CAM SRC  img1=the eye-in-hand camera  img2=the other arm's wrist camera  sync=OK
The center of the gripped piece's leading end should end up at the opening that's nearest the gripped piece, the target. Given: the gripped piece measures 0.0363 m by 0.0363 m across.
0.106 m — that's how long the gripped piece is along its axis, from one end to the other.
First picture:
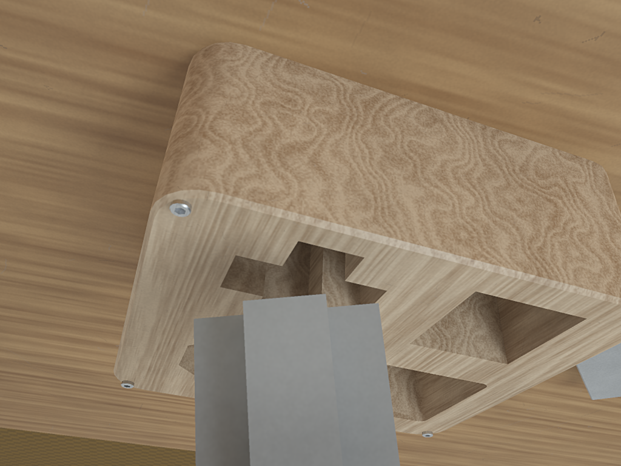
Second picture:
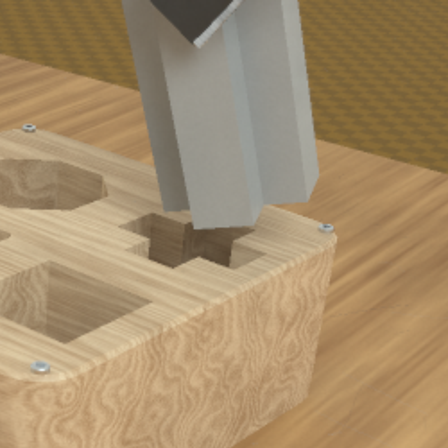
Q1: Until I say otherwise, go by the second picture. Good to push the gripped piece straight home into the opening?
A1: No. Tilt the gripped piece's tail end 16° right and 4° to the far side, pivoting on its tip. Roll it 21° clockwise, as seen from its tail end. Shift the gripped piece 10.9 mm left. Then push it straight in.
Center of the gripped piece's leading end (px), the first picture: (287, 318)
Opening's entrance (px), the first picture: (302, 288)
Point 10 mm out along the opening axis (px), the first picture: (300, 327)
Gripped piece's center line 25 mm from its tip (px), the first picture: (297, 446)
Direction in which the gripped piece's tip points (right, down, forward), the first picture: [-0.09, -0.93, 0.35]
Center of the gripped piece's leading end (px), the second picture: (241, 193)
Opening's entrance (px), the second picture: (191, 240)
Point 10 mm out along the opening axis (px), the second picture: (196, 202)
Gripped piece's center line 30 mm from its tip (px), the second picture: (222, 75)
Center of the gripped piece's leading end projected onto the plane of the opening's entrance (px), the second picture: (234, 244)
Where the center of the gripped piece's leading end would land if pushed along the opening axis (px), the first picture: (292, 264)
